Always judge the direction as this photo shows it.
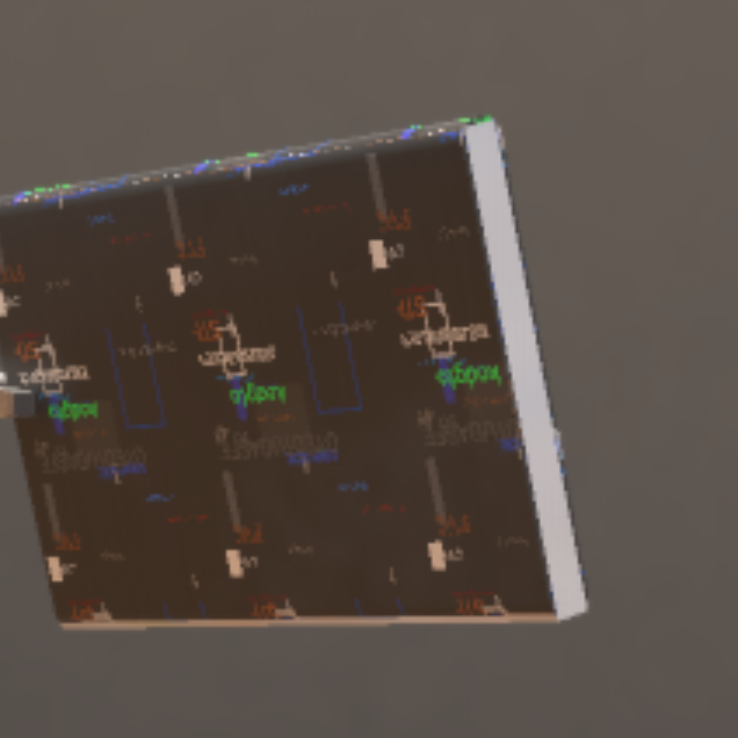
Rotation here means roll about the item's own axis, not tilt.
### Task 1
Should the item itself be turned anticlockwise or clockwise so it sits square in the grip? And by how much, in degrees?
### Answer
clockwise, 11 deg
